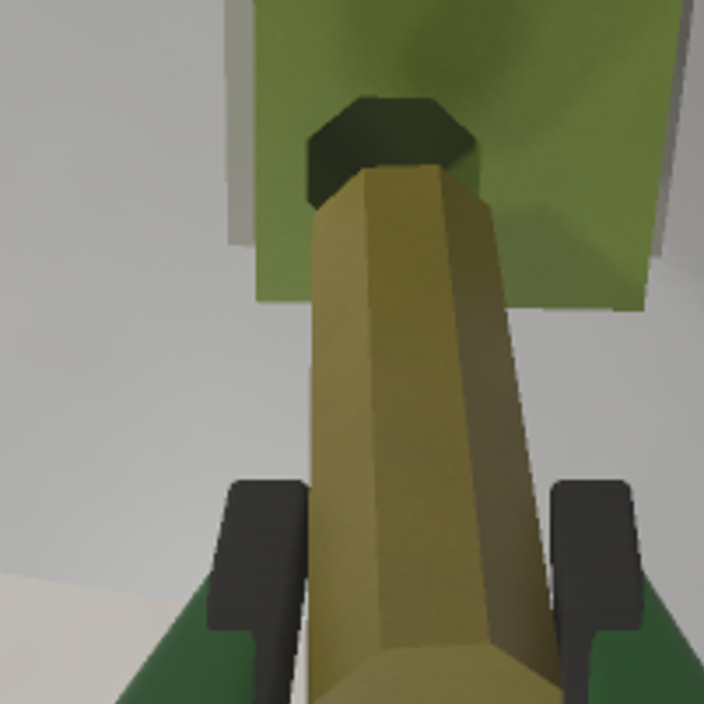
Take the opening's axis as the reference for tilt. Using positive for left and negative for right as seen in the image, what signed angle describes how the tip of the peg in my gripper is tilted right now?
3°
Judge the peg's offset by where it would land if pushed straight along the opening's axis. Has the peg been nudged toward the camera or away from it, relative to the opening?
Away from it
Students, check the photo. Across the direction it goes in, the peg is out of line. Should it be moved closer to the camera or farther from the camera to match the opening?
Closer
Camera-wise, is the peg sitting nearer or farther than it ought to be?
farther
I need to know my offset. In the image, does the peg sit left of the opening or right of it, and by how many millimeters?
Right of it, 1.2 mm
